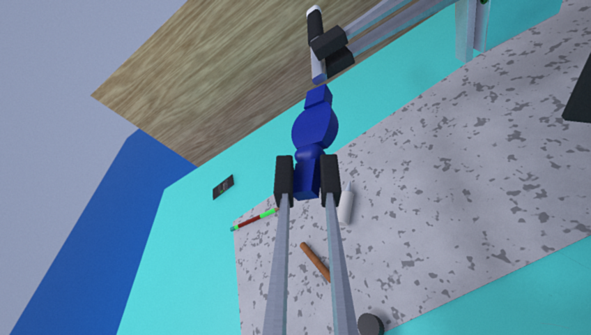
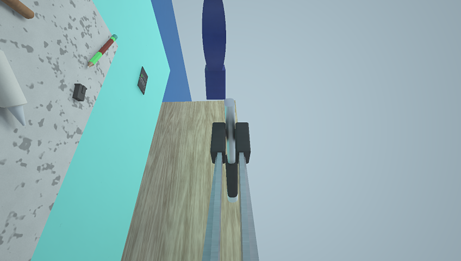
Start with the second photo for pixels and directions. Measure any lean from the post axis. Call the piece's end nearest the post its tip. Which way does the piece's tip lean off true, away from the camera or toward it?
Toward
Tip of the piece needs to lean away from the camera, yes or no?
Yes
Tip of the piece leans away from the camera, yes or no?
No
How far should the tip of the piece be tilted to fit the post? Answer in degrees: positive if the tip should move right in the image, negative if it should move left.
+3°
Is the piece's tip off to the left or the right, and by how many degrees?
The left, 3°
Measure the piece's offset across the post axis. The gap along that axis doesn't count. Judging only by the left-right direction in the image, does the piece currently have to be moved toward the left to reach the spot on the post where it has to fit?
No
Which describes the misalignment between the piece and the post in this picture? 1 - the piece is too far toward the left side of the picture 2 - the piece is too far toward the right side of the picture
1
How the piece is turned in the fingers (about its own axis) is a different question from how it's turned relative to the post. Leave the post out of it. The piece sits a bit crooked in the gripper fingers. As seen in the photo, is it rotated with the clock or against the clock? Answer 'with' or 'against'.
against
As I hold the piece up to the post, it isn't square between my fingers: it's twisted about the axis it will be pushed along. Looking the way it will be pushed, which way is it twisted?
Counterclockwise
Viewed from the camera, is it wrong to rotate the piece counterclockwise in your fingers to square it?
Yes
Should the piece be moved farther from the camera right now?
No
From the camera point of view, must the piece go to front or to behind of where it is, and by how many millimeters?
To front, 4.0 mm
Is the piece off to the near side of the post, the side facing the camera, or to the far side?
far
